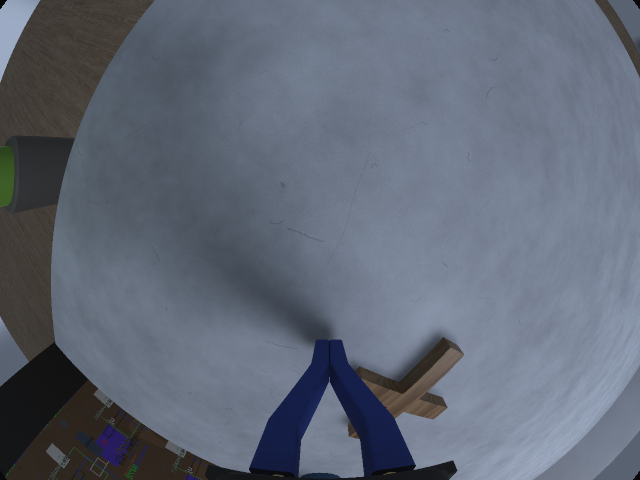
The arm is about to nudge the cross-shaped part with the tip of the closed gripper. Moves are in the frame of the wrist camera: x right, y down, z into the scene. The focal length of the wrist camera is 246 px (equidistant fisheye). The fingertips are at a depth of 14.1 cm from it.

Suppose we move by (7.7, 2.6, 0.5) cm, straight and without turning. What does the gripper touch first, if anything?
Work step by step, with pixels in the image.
Path of the gripper's tip: (328, 350) to (435, 370)
Height above the table: 0.8 cm to 0.8 cm
After 6.1 cm, a finger hits the cross-shaped part at (422, 377).
Answer: The cross-shaped part

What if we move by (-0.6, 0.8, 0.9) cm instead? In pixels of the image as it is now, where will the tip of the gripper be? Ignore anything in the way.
(318, 354)

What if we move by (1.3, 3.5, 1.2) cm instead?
(345, 384)

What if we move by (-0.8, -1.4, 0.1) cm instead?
(315, 329)
